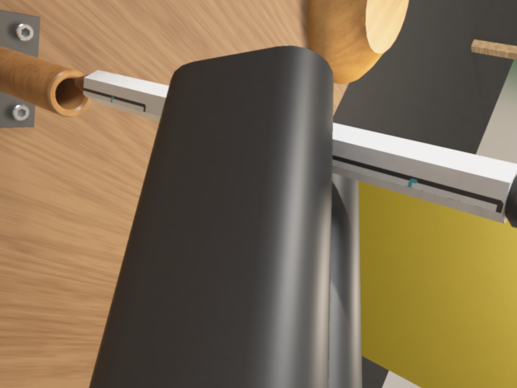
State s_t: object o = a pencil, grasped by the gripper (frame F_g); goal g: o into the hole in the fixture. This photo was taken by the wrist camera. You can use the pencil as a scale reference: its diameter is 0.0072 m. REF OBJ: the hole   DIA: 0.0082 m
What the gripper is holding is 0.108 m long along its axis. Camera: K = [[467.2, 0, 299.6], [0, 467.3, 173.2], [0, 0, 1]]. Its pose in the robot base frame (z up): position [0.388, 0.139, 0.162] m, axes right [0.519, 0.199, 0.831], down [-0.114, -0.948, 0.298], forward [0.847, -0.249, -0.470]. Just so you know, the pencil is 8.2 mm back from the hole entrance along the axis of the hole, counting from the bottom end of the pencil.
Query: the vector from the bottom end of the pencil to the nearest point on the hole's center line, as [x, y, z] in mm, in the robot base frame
[5.4, -4.9, 0.0]

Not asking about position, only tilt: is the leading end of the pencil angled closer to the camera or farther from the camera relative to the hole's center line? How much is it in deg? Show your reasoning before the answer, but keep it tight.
If it were straight, the pencil would be seen about 34° from end-on
It's seen about 29° from end-on
Its back end leans 34 - 29 = 5° closer to the camera, so its leading end points farther from the camera
Final answer: Farther, 5°

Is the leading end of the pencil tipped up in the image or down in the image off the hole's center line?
Down

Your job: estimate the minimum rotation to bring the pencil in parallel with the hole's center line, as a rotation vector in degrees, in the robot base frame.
[3, 5, 0]

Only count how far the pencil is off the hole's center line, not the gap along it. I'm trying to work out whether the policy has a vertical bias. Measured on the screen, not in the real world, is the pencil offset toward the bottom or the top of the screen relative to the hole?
Top

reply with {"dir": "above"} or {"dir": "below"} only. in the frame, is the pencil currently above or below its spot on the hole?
{"dir": "above"}

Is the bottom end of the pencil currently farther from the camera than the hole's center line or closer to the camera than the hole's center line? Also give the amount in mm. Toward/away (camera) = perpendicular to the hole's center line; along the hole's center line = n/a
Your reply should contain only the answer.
Closer, 6.5 mm

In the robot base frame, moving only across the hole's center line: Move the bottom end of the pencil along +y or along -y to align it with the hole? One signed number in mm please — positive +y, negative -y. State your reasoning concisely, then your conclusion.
Move down in the image ≈ 3.2 mm, along [-0.27, -0.96, 0.00]
Move farther from the camera ≈ 6.5 mm, along [0.96, -0.27, 0.00]
y: 3.2 × -0.96 + 6.5 × -0.27 = -4.8 mm
Final answer: -4.8

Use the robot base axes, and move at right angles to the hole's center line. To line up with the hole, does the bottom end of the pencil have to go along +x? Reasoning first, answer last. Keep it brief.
Move down in the image ≈ 3.2 mm, along [-0.27, -0.96, 0.00]
Move farther from the camera ≈ 6.5 mm, along [0.96, -0.27, 0.00]
x: 3.2 × -0.27 + 6.5 × 0.96 = 5.4 mm
Final answer: Yes

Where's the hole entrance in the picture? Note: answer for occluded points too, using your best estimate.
(72, 94)

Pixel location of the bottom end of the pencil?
(73, 80)

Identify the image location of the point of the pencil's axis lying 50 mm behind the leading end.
(227, 120)

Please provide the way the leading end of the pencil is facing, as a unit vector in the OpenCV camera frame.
[-0.80, -0.25, 0.55]

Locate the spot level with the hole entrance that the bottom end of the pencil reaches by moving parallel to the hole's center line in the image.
(52, 73)
